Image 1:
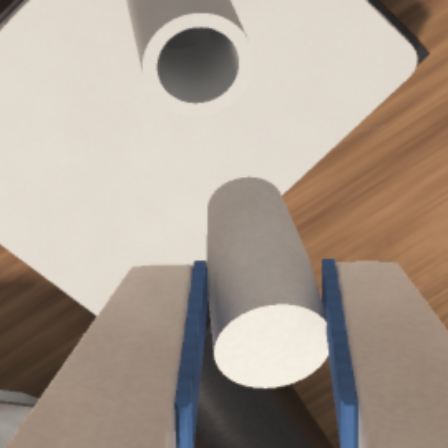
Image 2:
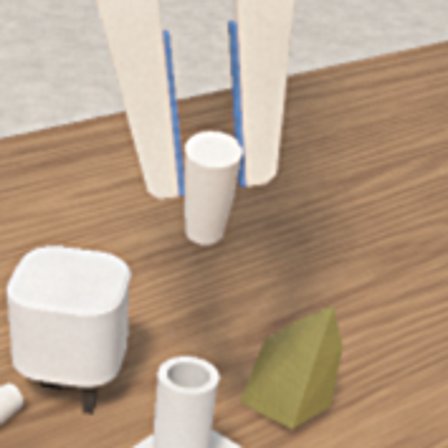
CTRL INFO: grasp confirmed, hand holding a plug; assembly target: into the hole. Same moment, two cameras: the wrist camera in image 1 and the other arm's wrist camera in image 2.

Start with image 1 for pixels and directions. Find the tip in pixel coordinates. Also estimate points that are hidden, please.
(245, 206)
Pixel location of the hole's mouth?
(198, 65)
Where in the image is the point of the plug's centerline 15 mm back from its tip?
(262, 292)
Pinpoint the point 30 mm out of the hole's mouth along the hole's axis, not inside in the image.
(226, 151)
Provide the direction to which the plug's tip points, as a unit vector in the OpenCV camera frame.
[-0.12, -0.56, 0.82]
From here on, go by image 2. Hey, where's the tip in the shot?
(204, 231)
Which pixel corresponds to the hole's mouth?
(188, 375)
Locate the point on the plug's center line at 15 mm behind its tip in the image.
(210, 180)
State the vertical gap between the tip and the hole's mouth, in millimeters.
45
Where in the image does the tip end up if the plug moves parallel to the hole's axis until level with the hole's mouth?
(188, 375)
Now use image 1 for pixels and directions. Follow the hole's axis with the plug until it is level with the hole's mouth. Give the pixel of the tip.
(198, 65)
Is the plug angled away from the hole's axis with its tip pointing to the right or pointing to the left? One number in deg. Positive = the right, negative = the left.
+4.7
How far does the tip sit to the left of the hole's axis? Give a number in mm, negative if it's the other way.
0
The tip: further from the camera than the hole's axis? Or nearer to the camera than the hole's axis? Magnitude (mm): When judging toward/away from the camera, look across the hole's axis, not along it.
0 mm
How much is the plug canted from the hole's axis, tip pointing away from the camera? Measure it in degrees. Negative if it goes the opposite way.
-10.7
